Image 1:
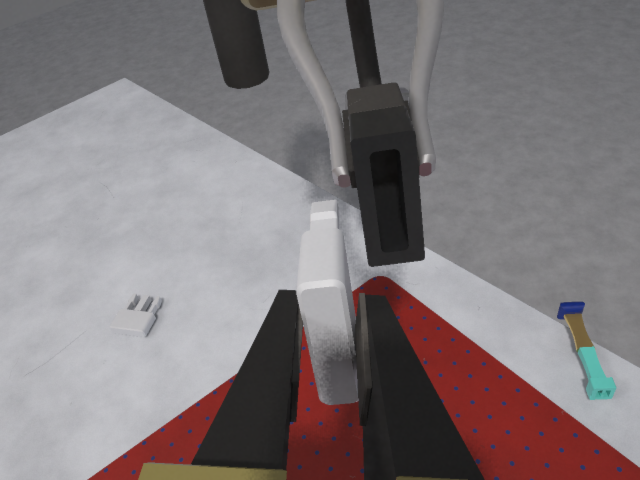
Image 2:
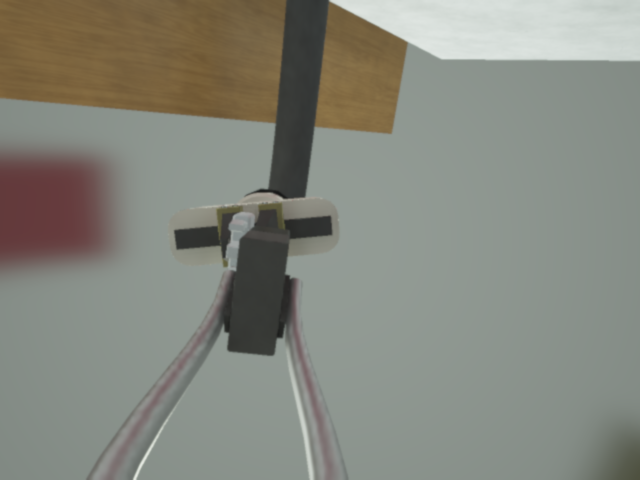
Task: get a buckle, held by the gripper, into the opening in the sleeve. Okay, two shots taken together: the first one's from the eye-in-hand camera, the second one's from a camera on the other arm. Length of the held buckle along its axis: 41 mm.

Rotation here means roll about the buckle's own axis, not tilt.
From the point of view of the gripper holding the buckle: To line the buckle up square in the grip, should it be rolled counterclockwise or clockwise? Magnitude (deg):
12° clockwise
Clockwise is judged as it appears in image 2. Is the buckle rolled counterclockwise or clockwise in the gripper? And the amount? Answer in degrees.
12° clockwise
